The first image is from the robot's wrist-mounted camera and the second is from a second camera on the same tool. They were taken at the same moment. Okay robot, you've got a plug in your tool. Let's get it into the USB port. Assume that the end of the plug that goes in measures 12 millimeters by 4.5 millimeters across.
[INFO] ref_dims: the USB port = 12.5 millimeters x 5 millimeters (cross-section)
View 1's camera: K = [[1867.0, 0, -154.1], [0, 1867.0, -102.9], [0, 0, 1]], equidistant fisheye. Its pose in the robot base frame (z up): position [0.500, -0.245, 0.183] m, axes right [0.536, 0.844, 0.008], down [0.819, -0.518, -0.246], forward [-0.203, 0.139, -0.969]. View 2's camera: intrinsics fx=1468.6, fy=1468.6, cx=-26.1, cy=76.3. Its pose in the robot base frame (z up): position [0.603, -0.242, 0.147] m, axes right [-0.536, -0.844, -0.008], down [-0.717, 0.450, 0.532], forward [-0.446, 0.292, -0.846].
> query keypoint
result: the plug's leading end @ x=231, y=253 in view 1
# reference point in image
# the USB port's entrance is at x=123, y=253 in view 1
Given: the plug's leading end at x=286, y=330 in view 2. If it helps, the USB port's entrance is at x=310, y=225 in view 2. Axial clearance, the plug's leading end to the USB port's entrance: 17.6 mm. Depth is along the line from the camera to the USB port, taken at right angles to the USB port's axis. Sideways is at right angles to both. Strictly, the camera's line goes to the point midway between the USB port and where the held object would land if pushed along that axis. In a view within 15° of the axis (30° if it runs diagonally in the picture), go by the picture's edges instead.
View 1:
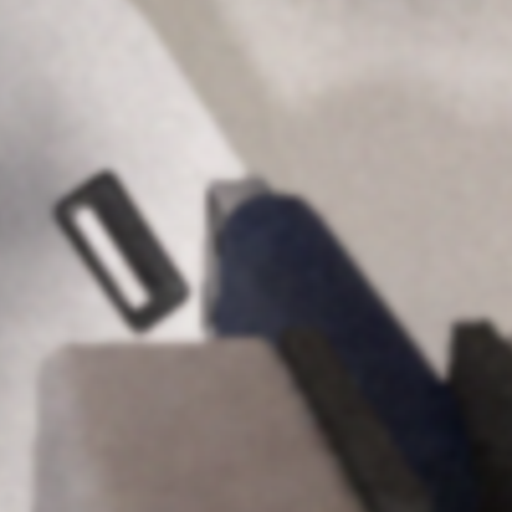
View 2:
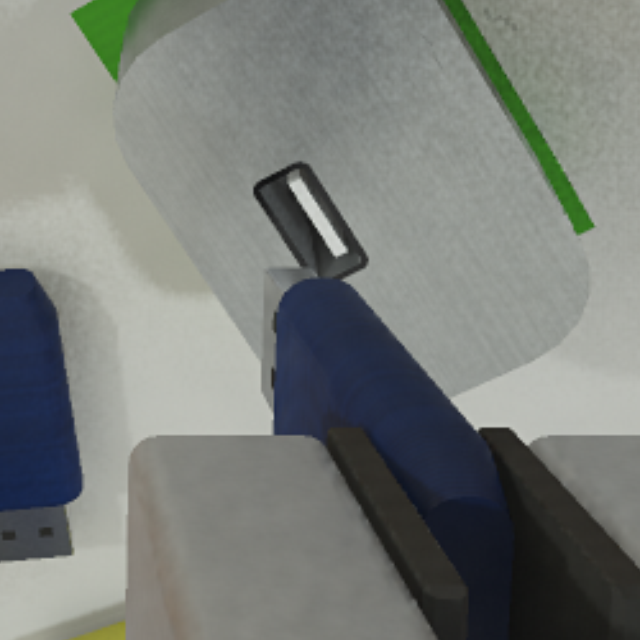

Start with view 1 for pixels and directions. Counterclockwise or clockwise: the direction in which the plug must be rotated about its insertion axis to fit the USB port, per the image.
counterclockwise
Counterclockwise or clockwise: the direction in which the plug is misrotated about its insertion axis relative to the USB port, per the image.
clockwise
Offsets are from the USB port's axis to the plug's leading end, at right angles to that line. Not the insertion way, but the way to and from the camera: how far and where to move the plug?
2 mm closer to the camera
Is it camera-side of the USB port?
No.
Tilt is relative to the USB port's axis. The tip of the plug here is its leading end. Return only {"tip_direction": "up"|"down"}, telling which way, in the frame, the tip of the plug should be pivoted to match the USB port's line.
{"tip_direction": "down"}
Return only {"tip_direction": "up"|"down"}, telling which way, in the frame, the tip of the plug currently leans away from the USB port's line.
{"tip_direction": "up"}
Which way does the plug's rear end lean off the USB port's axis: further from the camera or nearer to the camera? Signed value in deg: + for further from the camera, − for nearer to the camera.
-2
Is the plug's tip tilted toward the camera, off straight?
No.
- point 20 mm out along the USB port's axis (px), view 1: x=199, y=287
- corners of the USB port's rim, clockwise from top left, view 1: x=58, y=210, x=107, y=175, x=185, y=294, x=138, y=329
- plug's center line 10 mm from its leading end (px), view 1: x=258, y=300
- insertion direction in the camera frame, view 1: [-0.14, 0.06, 0.99]
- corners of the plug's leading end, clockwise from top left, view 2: x=264, y=267, x=313, y=267, x=308, y=392, x=260, y=392
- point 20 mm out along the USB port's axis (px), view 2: x=326, y=326
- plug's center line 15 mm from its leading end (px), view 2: x=324, y=389
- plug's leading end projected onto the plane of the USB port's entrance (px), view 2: x=276, y=242
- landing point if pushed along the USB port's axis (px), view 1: x=160, y=226
